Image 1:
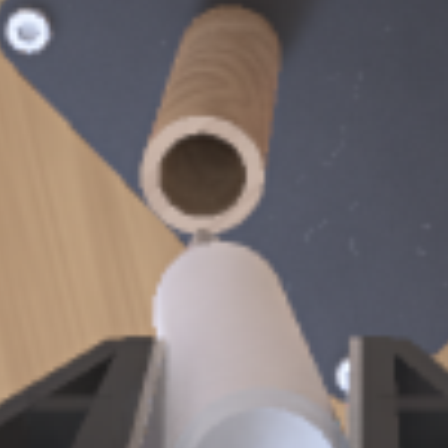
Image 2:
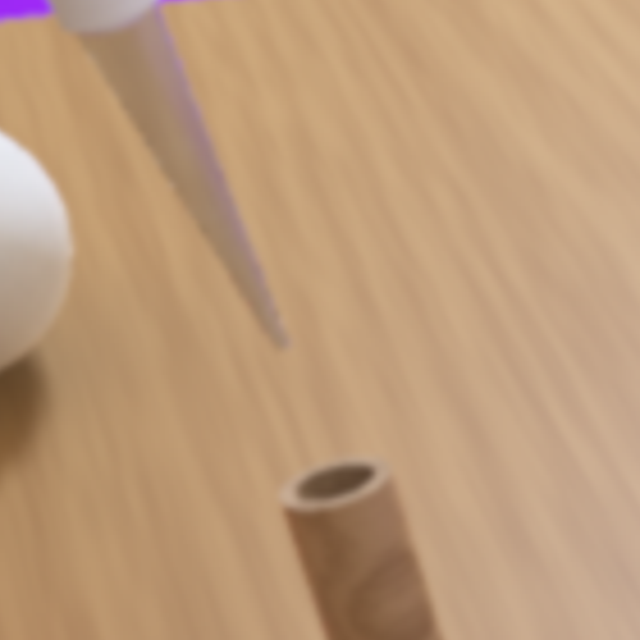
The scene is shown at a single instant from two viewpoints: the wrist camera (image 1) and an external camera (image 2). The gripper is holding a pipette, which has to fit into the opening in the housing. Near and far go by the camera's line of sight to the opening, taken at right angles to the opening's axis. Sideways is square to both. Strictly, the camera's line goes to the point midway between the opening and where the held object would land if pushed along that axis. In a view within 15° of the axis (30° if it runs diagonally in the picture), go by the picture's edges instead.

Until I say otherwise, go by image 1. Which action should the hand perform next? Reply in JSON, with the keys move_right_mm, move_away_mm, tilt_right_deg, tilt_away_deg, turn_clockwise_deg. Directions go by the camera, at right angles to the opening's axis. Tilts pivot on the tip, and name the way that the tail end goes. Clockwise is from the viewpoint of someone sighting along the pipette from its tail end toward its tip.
{"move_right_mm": -1.5, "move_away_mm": -0.9, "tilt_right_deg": -3, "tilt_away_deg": 12, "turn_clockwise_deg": 0}
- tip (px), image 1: (202, 236)
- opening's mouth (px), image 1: (202, 175)
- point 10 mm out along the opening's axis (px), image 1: (196, 201)
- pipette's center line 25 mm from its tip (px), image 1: (210, 271)
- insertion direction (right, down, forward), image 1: [0.00, -0.21, 0.98]
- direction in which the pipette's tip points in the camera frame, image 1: [-0.10, -0.03, 0.99]
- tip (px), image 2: (282, 345)
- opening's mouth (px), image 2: (335, 482)
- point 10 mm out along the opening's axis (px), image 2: (311, 409)
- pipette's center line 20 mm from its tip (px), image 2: (211, 205)
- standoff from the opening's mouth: 18.3 mm
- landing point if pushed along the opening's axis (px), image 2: (326, 480)
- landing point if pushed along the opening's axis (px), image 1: (213, 185)

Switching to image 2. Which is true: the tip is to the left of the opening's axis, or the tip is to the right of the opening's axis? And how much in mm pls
0.9 mm left

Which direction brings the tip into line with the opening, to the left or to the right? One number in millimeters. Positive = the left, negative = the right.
-0.9

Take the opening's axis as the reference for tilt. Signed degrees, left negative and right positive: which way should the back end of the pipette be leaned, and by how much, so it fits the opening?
+7.7°

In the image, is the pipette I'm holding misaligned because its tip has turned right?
Yes
